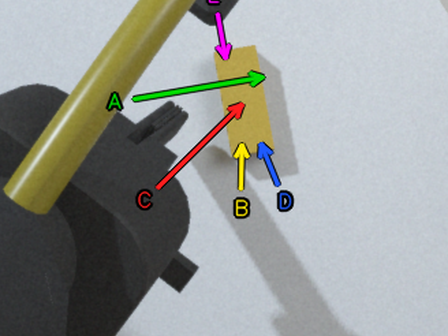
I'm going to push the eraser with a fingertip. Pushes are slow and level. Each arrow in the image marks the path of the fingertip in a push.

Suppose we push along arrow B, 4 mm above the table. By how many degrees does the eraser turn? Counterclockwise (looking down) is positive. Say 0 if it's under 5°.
0
